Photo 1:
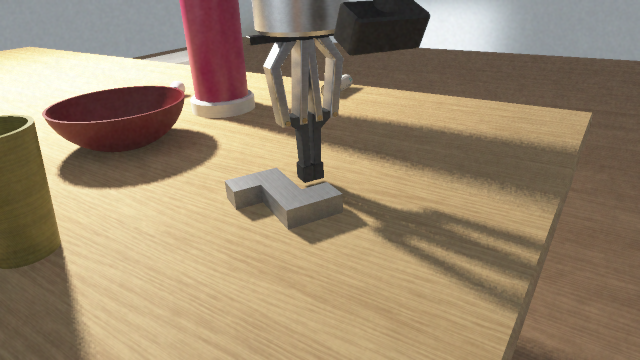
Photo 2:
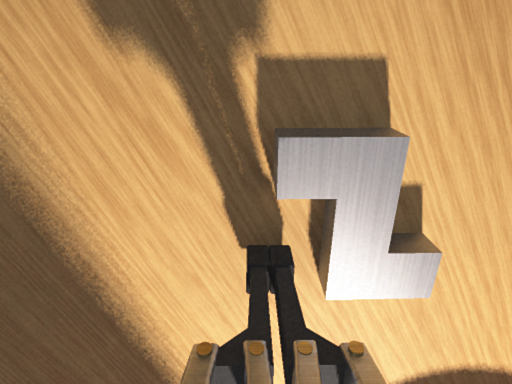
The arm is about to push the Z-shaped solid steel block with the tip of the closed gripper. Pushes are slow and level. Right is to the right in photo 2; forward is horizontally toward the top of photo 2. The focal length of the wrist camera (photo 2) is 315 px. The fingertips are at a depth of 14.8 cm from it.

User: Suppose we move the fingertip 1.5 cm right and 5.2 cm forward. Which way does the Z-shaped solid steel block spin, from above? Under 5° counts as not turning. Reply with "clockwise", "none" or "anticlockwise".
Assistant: clockwise
